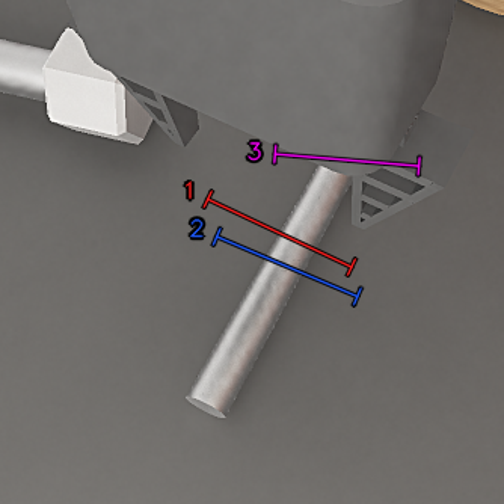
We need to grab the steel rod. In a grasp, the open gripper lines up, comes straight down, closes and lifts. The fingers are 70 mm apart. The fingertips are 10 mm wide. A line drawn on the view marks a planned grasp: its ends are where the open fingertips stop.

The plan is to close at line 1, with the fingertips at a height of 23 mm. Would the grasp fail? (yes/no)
yes
